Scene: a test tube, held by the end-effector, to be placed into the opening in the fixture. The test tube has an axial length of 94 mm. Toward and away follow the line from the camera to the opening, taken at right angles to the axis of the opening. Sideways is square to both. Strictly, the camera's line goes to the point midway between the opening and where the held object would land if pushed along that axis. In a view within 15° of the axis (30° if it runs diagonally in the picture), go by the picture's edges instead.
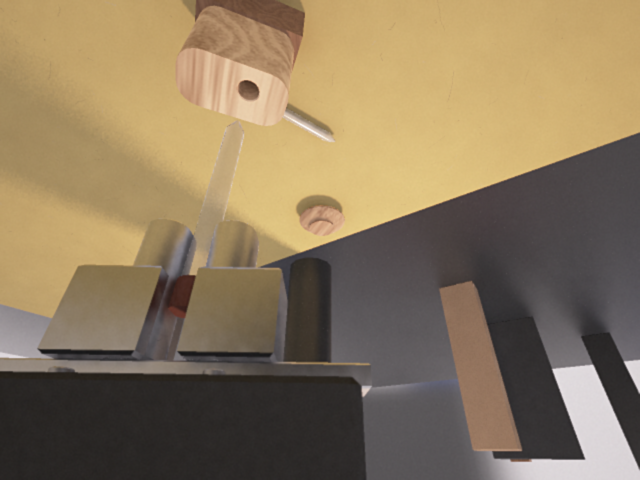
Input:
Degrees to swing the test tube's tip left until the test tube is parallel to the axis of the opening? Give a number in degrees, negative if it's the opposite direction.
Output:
0
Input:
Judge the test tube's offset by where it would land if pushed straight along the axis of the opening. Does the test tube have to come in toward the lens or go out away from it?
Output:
out
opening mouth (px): (248, 90)
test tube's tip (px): (237, 122)
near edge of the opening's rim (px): (250, 81)
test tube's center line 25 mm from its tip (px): (227, 158)
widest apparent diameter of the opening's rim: 23 px
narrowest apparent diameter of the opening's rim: 19 px
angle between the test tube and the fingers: 2°
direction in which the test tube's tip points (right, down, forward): [0.01, -0.81, 0.58]
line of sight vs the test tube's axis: 38°
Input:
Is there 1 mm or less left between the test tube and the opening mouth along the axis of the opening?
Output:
no
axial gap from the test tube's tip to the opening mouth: 32.0 mm
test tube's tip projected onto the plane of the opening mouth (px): (247, 84)
